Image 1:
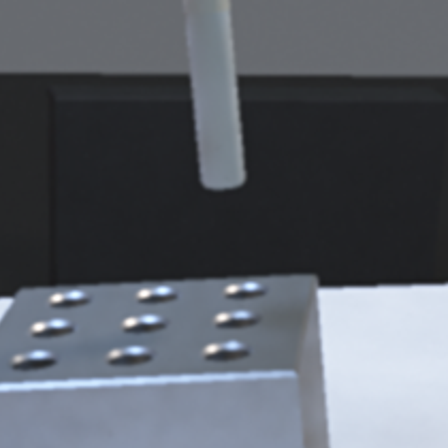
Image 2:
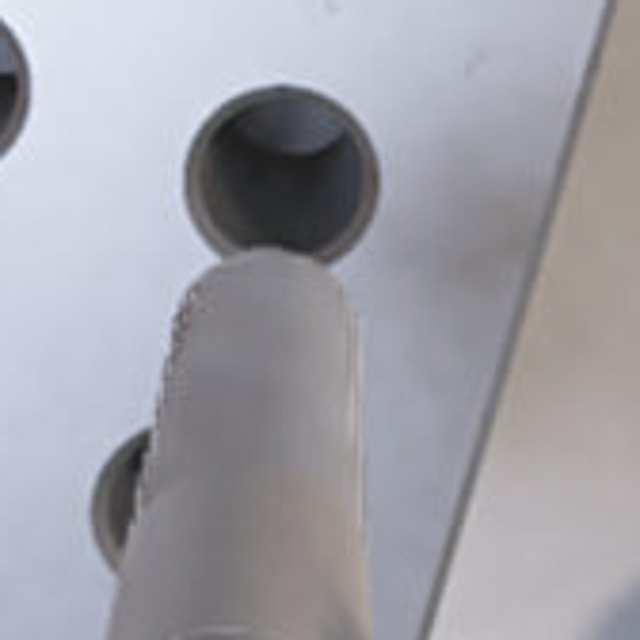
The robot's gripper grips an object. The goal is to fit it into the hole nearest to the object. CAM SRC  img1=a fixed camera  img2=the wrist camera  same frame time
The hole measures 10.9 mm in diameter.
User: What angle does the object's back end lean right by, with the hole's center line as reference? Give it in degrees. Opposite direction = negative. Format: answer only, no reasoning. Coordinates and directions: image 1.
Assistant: 0

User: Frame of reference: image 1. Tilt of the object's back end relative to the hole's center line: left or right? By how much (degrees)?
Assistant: 0°

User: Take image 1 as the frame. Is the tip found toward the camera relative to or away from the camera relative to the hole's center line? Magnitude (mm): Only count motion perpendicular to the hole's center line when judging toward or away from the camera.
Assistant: Toward, 1.2 mm

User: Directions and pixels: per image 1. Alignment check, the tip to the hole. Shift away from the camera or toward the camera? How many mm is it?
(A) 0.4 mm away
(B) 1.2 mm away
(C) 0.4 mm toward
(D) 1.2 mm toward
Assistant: B

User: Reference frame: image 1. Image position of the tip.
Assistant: (223, 183)

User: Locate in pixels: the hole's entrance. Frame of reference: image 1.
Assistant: (236, 320)

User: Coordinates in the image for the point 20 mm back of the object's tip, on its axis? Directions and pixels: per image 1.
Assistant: (215, 100)

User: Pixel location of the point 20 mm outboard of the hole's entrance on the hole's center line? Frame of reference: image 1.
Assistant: (228, 243)

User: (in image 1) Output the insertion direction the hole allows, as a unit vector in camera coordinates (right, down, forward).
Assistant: [0.06, 0.90, 0.43]

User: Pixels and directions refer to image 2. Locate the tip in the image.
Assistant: (266, 337)

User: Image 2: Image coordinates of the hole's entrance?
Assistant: (281, 182)

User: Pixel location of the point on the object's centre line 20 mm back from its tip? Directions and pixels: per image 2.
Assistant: (257, 440)

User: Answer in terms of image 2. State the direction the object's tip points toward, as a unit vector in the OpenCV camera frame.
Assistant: [-0.07, -0.17, 0.98]

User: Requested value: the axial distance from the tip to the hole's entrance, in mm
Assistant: 35.2 mm

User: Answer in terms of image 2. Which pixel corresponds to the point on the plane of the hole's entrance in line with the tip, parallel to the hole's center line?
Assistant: (281, 200)

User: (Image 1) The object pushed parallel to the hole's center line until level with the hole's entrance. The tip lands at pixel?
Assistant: (237, 321)
